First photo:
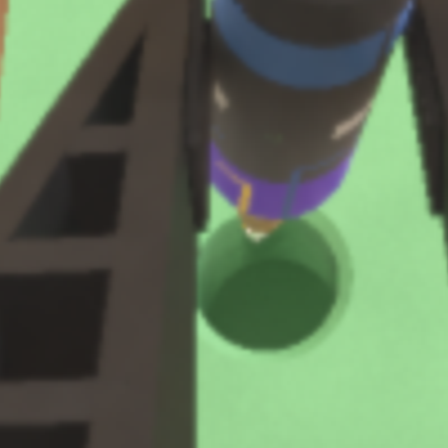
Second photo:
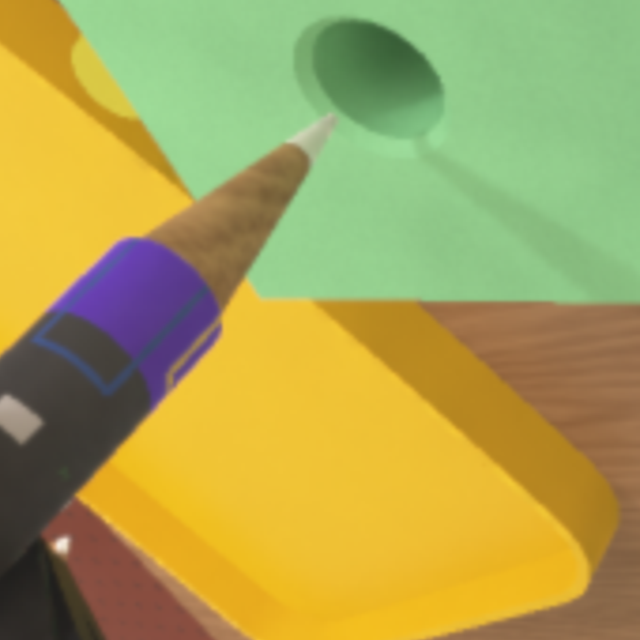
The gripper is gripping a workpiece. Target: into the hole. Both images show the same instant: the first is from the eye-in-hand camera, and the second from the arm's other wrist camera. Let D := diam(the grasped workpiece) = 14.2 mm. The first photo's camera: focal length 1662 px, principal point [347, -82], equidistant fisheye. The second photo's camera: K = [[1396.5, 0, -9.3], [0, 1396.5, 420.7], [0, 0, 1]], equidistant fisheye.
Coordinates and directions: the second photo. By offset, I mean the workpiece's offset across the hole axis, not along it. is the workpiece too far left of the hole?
yes
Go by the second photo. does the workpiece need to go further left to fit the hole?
no
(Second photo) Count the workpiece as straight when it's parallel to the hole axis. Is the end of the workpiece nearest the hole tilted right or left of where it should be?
right
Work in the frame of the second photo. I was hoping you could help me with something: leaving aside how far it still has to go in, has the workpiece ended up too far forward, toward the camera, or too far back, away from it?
back
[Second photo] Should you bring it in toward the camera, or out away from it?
In toward the camera
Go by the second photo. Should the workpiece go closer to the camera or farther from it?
Closer
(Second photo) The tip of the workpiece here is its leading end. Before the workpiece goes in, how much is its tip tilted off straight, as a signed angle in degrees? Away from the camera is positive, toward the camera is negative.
+4°
